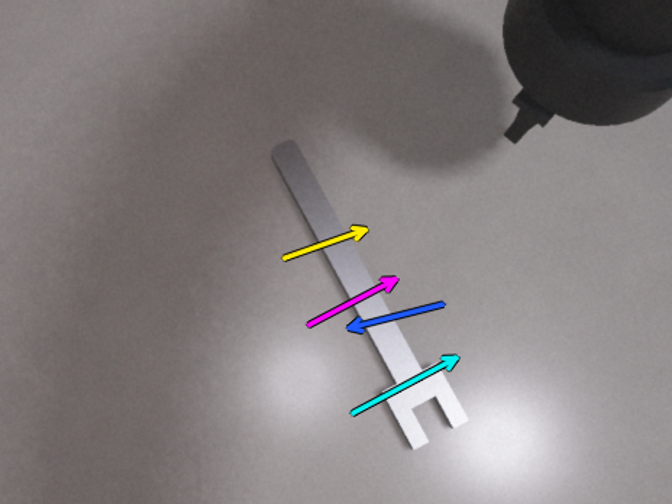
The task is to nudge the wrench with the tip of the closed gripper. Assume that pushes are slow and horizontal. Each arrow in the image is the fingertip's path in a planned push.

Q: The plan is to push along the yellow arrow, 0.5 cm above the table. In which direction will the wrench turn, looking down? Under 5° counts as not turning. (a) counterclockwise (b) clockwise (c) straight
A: b
